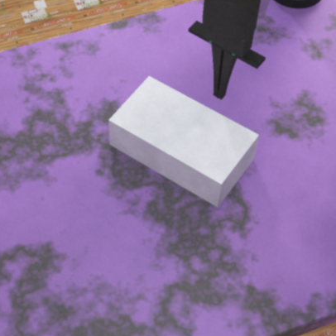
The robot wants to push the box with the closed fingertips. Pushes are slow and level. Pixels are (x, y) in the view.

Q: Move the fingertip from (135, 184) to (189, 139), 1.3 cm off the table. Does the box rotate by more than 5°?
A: No.
